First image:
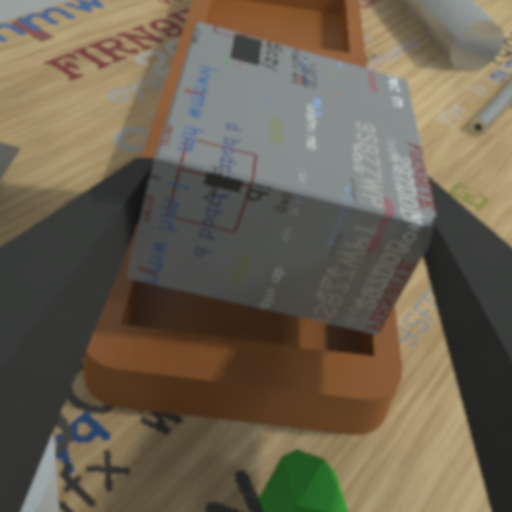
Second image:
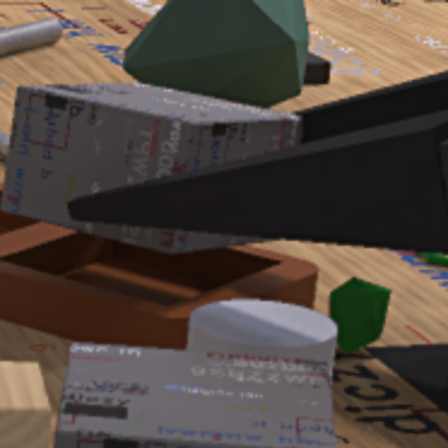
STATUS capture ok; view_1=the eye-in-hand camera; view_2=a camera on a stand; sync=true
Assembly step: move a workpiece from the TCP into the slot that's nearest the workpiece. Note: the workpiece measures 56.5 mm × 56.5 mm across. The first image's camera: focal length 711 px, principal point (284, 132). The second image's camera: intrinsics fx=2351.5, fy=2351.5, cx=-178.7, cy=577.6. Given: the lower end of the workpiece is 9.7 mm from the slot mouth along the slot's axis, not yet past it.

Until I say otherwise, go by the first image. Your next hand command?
Swing the workpiece's rear end 8° left, pivoting on its bottom. Then guide it straight in.
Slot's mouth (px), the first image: (257, 249)
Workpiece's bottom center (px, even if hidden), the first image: (262, 221)
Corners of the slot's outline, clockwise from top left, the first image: (165, 165), (361, 192), (375, 356), (120, 324)
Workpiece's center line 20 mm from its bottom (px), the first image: (285, 160)
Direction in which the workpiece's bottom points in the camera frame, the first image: [-0.28, 0.78, 0.56]
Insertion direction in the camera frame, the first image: [-0.15, 0.80, 0.58]
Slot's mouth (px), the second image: (140, 260)
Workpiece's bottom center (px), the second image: (142, 226)
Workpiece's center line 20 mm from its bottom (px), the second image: (153, 154)
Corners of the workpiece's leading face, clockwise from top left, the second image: (2, 212), (117, 201), (280, 240), (170, 254)
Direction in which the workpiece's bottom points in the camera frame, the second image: [-0.11, 0.94, 0.32]
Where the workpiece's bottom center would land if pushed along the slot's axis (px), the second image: (139, 260)
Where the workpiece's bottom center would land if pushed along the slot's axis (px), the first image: (257, 248)

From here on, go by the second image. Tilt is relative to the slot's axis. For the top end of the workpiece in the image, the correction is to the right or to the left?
left

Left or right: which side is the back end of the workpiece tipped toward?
Right
